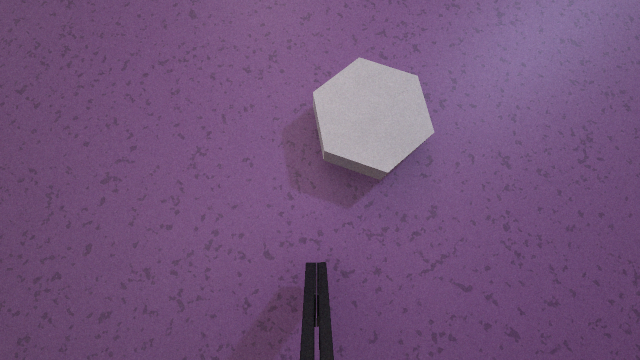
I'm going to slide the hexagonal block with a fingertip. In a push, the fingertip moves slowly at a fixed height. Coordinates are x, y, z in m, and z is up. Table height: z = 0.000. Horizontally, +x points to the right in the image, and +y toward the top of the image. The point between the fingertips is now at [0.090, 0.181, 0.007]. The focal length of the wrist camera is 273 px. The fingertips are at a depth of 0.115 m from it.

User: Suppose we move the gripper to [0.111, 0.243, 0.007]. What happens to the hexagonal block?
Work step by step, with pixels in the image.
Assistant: The push goes from [316, 276] to [362, 139].
In the image, it goes mostly up.
The center of mass is at [369, 118].
The push's line passes through the center of mass.
Pushing up, through the center of mass, slides it with almost no turn.
Answer: It slides along with almost no turn.
